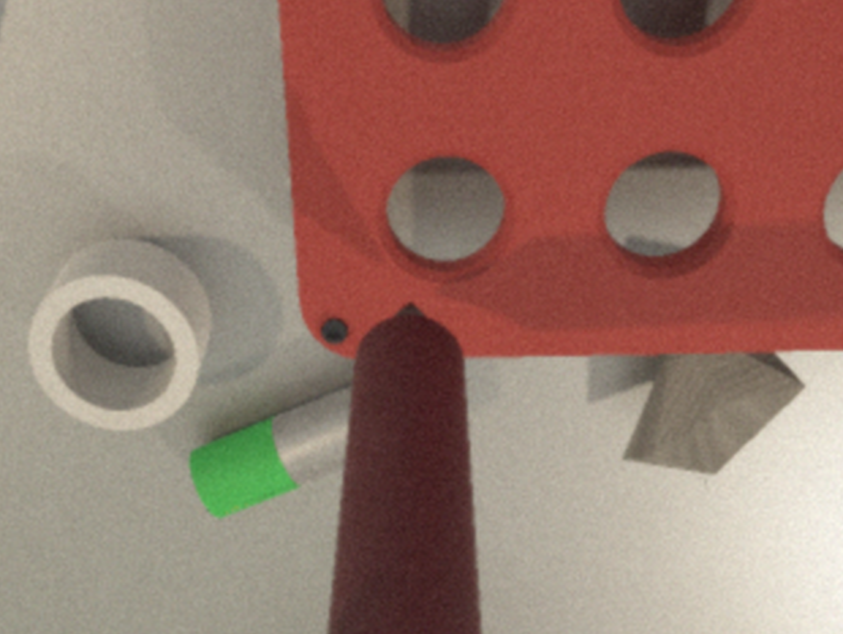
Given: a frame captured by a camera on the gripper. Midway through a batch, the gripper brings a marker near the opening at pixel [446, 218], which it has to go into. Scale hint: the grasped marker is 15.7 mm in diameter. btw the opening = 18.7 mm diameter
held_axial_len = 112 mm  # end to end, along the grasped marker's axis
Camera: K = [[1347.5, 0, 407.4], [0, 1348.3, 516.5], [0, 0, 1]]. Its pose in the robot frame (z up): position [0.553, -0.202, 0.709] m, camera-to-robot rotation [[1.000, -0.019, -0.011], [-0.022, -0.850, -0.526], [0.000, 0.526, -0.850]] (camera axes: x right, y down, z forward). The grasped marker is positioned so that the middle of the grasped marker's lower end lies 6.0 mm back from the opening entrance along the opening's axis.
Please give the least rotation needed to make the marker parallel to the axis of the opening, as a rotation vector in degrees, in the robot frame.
[0, 0, 0]
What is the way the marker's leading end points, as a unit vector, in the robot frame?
[0.01, 0.00, -1.00]
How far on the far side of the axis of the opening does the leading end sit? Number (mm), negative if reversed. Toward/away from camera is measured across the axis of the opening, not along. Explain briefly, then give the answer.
Leading end at (410, 306), opening at (446, 218)
Gap along the axis ≈ 6.0 mm
Pushed straight in, it lands at (410, 291)
Its miss has a component of 71.8 px away from the camera
Scale that way ≈ 6.07 px/mm
Offset = 71.8 / 6.07 = 11.8 mm
Answer: 11.8
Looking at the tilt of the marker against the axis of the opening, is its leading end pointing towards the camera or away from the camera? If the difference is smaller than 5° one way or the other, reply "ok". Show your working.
If it were straight, the marker would be seen about 23° from end-on
It's seen about 23° from end-on
Its tail end leans 23 - 23 = 0°
Answer: ok
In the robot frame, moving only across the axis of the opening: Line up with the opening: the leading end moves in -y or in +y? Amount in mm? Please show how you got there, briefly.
Move right ≈ 6.0 mm, along [1.00, 0.02, 0.00]
Move away from the camera ≈ -11.8 mm, along [0.02, -1.00, 0.00]
y: 6.0 × 0.02 + -11.8 × -1.0 = 11.9 mm
Answer: 11.9 mm +y
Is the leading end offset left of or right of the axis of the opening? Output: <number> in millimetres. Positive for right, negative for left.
-6.0
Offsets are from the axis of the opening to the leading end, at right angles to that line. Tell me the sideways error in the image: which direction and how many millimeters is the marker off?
Left, 6.0 mm
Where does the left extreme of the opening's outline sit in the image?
(386, 220)
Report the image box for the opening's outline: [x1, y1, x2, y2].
[386, 159, 506, 275]
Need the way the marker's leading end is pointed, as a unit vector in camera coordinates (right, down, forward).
[0.01, -0.52, 0.85]
